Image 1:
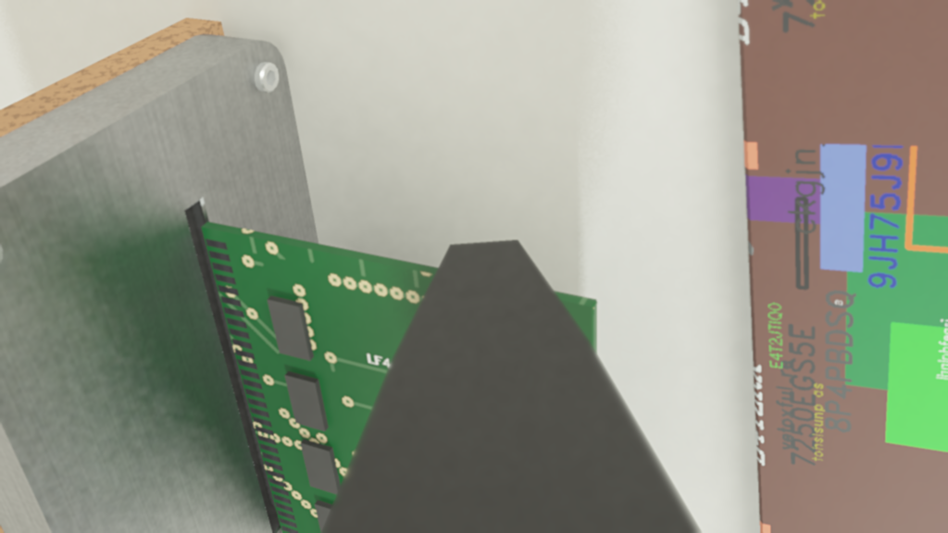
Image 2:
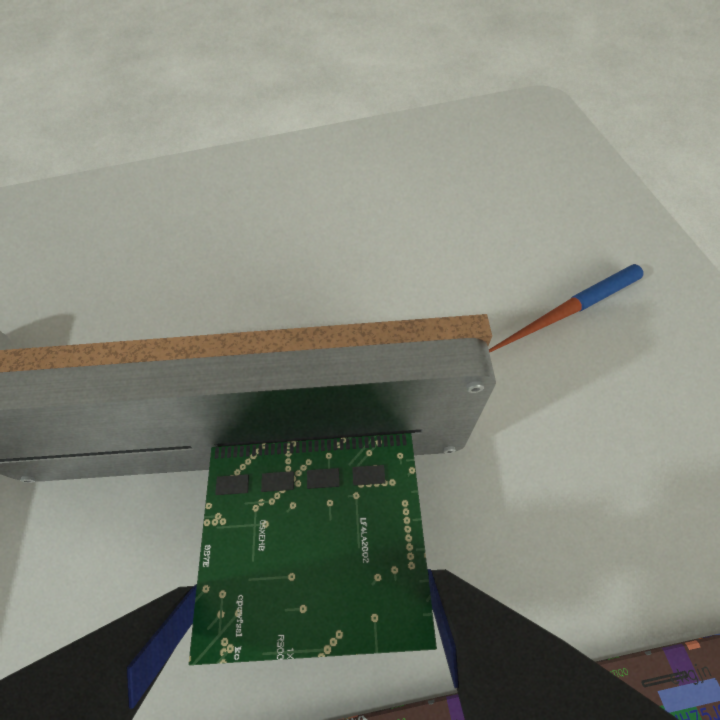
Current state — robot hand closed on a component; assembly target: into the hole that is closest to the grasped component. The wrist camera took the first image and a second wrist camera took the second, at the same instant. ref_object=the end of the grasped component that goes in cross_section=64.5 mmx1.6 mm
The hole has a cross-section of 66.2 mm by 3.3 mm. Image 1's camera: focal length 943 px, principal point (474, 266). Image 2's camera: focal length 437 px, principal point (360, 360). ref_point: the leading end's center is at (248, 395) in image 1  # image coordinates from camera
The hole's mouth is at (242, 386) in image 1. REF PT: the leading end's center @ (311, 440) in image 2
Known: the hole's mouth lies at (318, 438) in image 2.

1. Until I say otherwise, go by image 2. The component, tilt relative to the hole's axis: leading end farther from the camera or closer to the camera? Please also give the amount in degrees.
1 degree closer

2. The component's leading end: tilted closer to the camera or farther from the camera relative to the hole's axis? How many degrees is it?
1 degree closer

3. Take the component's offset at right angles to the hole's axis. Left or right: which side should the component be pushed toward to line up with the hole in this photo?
right

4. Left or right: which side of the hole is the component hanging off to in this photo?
left

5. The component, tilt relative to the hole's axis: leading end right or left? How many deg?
0 degrees

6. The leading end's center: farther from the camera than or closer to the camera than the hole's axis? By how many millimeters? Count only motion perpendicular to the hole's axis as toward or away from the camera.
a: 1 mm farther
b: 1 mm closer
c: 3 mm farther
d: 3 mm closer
a

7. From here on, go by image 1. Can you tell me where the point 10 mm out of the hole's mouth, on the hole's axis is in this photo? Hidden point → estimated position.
(293, 401)

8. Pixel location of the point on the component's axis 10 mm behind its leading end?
(300, 410)

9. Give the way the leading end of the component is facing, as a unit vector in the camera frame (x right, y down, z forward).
[-0.91, -0.18, 0.38]

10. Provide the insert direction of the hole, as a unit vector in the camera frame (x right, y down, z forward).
[-0.90, -0.19, 0.40]

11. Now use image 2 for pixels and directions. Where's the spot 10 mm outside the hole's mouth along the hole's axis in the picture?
(319, 469)

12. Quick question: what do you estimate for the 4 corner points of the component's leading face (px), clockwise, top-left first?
(214, 446), (407, 432), (407, 434), (216, 448)

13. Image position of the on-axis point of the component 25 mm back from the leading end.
(311, 522)

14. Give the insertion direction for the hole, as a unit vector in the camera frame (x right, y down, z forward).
[-0.06, -0.87, 0.49]

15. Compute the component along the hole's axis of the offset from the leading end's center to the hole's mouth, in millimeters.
0

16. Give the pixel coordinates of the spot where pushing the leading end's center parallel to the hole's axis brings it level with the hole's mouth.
(311, 440)

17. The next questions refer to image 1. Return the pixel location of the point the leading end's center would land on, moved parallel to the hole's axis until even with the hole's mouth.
(247, 395)

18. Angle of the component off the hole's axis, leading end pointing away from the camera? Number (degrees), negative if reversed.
-1

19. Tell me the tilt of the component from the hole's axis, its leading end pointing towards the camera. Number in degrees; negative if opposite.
1
